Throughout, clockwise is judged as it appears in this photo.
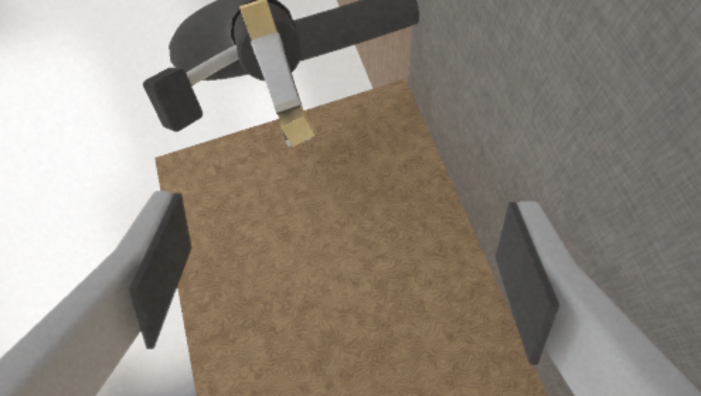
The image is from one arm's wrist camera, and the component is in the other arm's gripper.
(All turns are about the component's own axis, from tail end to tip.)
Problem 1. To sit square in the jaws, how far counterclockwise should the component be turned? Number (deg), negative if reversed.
-10
